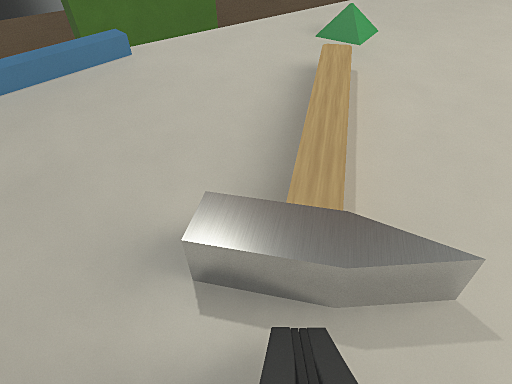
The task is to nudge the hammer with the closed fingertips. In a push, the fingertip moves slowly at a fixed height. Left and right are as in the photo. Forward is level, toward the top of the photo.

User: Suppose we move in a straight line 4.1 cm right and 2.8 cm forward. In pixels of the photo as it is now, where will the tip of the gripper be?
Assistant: (400, 266)

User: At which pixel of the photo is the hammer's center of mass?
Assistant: (303, 229)

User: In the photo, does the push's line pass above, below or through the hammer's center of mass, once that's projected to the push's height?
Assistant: Below it

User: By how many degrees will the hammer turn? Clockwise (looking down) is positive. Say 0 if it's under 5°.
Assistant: -11

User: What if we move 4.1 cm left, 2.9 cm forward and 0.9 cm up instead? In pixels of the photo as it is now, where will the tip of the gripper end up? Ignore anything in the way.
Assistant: (182, 253)

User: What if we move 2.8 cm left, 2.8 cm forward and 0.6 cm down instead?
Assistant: (219, 276)

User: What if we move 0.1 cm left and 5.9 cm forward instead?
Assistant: (284, 209)
